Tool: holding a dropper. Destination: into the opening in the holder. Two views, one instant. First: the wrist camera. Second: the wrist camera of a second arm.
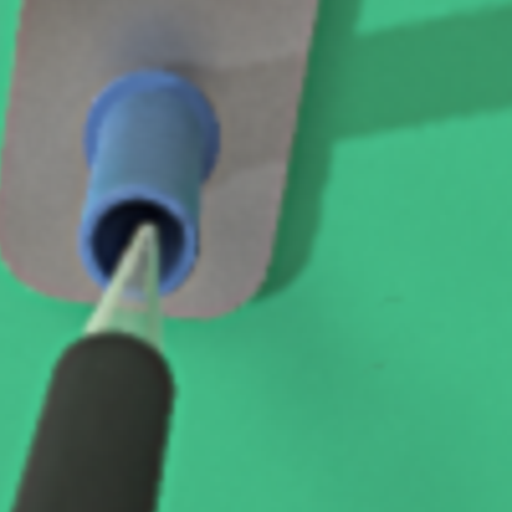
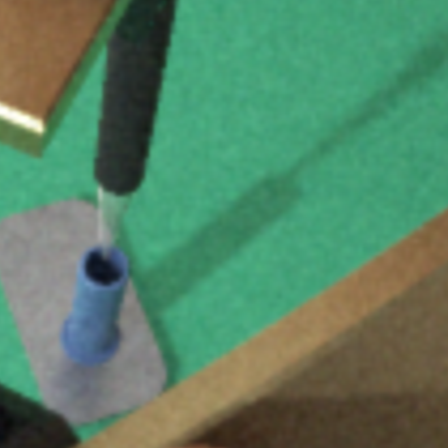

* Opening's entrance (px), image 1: (138, 244)
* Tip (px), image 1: (148, 232)
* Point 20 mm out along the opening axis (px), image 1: (131, 307)
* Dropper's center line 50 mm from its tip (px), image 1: (103, 430)
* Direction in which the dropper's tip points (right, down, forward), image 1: [0.03, -0.42, 0.91]
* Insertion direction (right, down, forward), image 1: [-0.01, -0.40, 0.92]
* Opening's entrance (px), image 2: (104, 266)
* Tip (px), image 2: (105, 255)
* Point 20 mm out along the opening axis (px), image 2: (112, 227)
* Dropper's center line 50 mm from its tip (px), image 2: (122, 152)
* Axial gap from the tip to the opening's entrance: 2 mm
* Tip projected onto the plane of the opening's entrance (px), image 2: (104, 258)
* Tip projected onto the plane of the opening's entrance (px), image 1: (149, 227)
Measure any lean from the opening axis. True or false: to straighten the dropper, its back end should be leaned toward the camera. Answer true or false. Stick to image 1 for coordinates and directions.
true
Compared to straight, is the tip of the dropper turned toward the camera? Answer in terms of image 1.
Yes
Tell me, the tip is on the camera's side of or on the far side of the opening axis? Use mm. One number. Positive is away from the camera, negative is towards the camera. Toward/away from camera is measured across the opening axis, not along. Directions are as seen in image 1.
-2
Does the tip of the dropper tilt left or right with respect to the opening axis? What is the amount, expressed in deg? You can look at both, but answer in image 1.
Right, 2 deg
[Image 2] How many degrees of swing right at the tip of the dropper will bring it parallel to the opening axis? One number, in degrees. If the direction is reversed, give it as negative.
-1
